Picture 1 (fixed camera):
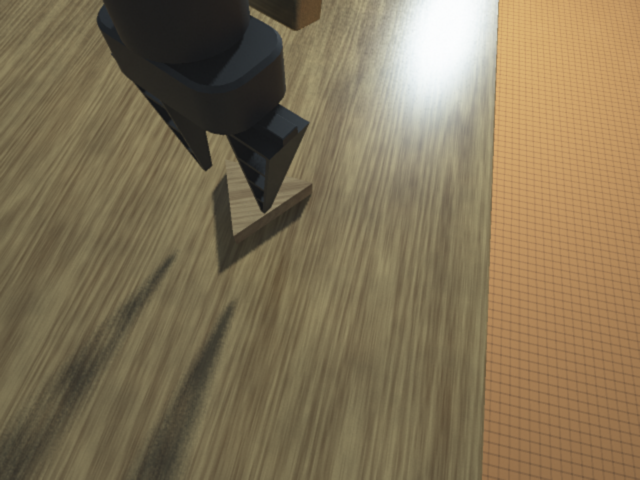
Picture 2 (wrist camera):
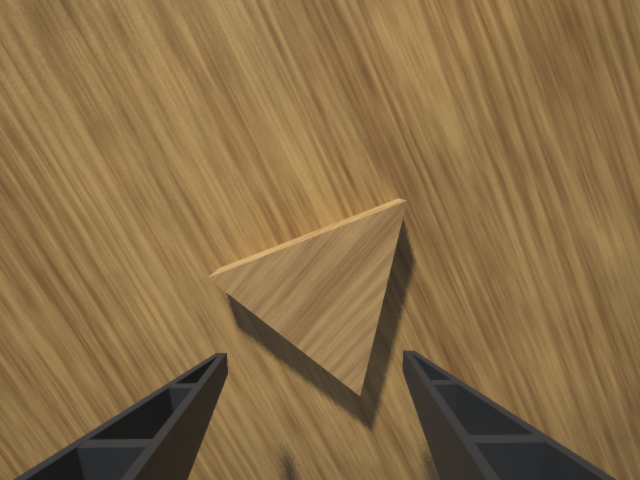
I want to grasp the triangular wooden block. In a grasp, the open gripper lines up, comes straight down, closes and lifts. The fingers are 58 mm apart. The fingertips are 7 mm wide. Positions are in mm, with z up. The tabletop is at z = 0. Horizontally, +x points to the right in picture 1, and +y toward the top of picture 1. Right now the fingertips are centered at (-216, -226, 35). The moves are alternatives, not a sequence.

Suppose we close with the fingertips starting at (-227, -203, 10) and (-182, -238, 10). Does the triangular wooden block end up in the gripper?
No

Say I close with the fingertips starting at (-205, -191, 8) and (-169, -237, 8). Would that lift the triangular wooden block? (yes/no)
no
